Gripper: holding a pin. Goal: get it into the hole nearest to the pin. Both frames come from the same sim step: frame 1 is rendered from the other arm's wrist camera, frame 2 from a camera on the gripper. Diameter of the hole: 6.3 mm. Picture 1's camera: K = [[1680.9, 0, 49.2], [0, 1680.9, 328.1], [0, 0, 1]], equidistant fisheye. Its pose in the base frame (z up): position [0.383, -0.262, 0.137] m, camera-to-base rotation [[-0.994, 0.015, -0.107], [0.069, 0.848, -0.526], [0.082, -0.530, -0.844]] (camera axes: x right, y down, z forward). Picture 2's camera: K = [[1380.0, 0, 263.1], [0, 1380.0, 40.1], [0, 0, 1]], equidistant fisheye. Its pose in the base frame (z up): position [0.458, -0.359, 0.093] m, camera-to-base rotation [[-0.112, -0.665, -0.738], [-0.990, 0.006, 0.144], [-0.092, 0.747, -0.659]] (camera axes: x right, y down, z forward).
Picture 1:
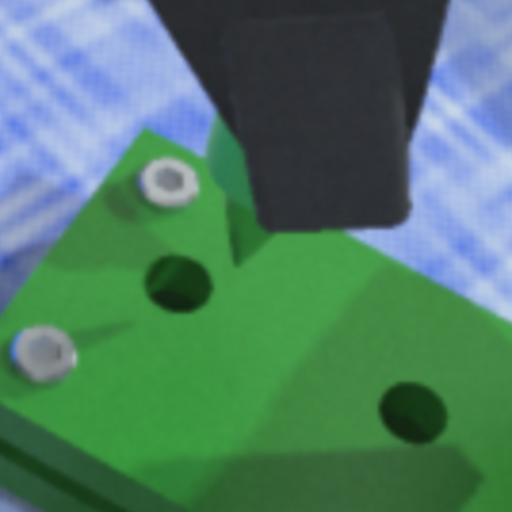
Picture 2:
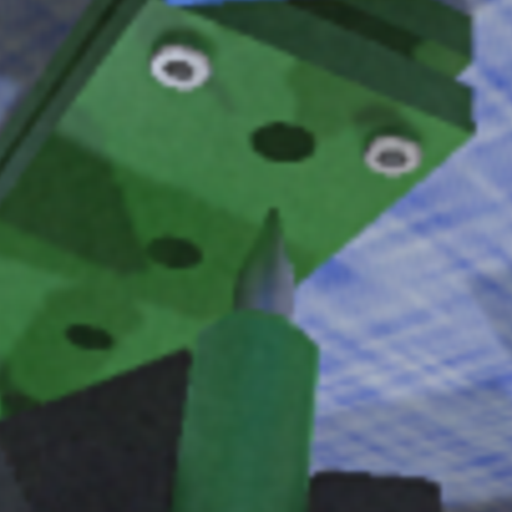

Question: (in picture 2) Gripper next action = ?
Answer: Shift the pin 4.6 mm towards the camera. Then slide it straight in.
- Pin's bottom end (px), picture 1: (237, 263)
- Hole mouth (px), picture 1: (178, 283)
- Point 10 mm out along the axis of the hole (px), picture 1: (195, 217)
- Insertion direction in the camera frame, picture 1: [-0.08, 0.53, 0.84]
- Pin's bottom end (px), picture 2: (274, 209)
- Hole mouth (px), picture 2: (283, 143)
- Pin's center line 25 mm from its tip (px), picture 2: (245, 452)
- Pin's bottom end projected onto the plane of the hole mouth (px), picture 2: (278, 171)
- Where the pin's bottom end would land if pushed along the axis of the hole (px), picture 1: (228, 292)
